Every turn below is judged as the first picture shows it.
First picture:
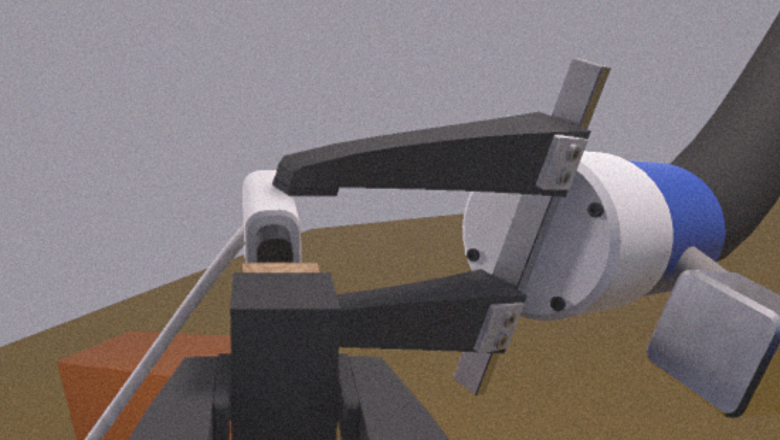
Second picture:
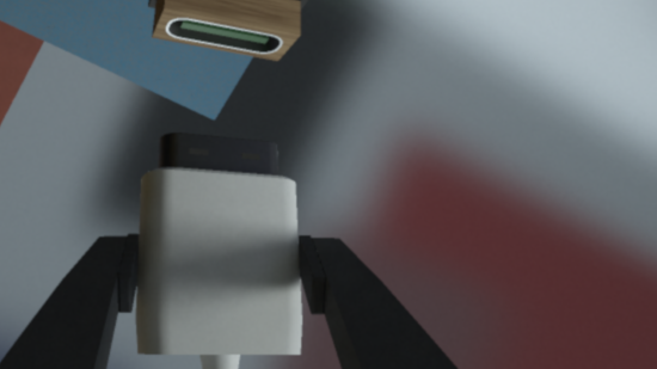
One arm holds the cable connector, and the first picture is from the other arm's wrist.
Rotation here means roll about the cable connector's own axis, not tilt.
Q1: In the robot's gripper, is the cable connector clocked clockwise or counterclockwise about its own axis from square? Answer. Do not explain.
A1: counterclockwise

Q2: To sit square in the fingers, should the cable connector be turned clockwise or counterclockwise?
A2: clockwise
